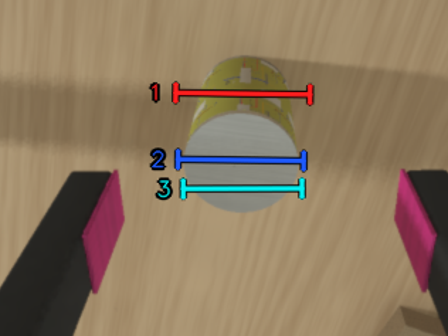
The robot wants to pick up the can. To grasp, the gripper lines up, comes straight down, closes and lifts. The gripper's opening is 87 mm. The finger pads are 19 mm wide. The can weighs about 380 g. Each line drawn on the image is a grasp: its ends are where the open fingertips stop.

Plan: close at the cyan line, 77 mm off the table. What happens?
It slips out as the fingers close.
